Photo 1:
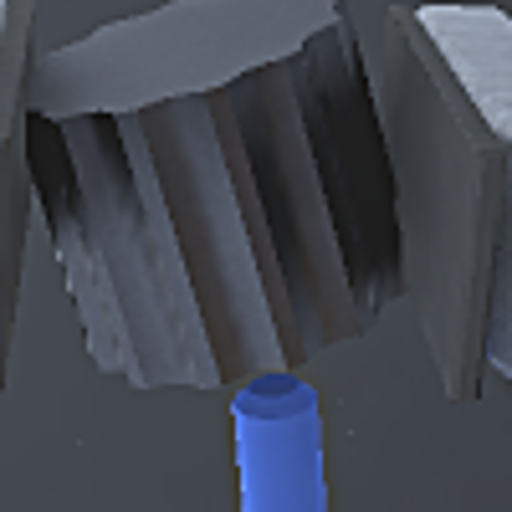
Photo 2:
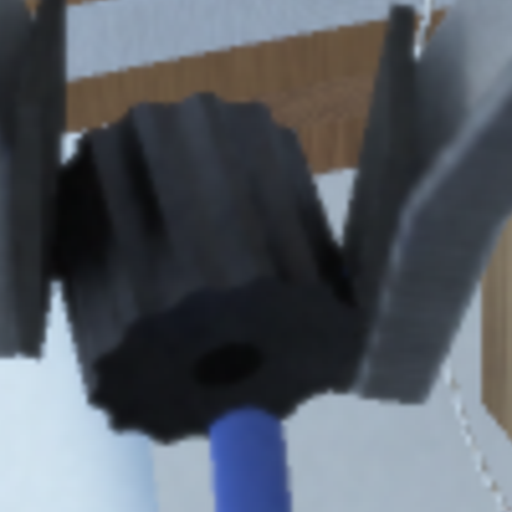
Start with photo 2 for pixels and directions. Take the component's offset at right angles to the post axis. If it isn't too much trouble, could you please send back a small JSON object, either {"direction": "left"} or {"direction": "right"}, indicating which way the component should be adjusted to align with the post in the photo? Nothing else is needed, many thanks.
{"direction": "right"}
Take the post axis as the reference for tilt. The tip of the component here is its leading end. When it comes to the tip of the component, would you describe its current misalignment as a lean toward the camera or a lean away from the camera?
Away
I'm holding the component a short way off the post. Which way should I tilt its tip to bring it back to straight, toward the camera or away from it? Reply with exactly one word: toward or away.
toward
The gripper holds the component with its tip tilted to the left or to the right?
The tip is tilted to the right.
